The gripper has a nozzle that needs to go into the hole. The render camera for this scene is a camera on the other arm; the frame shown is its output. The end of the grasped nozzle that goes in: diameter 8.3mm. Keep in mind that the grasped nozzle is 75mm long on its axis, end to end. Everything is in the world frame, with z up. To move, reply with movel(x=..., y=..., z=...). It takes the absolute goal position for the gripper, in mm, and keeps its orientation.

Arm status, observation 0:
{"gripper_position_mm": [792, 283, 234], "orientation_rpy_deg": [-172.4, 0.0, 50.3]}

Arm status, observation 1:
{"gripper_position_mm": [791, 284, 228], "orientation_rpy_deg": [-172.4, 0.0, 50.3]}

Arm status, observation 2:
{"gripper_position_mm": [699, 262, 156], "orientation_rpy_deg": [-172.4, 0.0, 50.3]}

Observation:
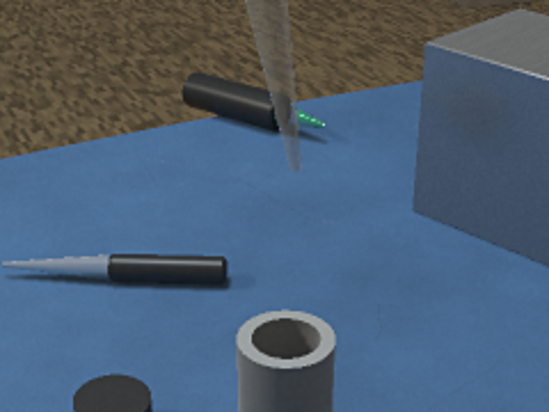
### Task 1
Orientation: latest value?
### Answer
[-172.4, 0.0, 50.3]
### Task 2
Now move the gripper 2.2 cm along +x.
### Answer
movel(x=721, y=262, z=156)
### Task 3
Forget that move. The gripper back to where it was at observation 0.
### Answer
movel(x=792, y=283, z=234)
